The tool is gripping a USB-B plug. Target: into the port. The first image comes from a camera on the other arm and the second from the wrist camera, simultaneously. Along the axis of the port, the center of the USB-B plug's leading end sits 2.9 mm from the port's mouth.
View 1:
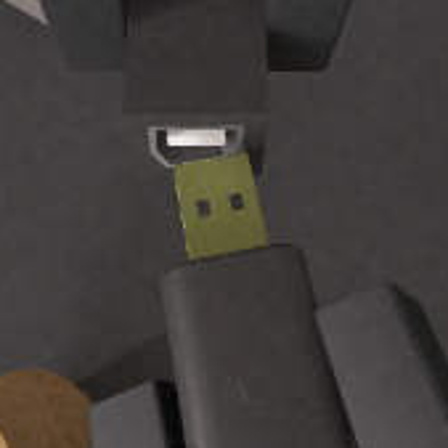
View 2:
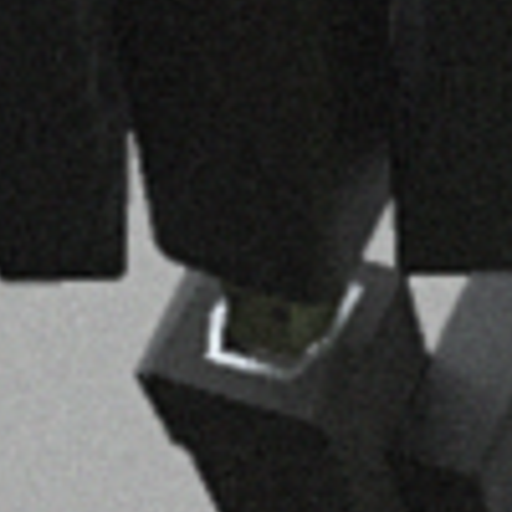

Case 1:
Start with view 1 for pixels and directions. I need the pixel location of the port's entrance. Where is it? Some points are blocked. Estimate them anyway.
(196, 147)
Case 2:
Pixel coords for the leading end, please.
(210, 173)
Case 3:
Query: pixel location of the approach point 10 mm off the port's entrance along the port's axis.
(195, 231)
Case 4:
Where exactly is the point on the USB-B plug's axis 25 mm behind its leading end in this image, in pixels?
(258, 406)
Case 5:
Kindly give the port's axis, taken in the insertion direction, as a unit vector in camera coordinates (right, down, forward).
[-0.03, -0.82, 0.58]
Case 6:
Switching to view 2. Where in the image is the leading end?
(282, 311)
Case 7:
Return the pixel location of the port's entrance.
(276, 320)
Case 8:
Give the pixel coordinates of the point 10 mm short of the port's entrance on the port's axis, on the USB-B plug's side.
(245, 240)
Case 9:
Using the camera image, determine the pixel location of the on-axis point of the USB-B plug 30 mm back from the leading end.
(257, 40)
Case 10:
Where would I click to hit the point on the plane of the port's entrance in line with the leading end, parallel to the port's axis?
(290, 333)
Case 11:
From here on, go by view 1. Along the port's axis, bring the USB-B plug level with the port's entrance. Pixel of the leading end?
(210, 150)
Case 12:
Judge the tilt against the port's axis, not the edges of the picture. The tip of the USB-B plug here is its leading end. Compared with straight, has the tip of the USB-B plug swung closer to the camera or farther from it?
farther
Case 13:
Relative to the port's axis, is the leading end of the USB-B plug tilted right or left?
Left
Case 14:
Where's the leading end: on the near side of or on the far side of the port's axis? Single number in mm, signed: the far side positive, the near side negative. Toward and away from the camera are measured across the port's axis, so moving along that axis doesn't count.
0.8
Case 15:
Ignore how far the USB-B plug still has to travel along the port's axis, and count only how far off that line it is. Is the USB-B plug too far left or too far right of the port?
right
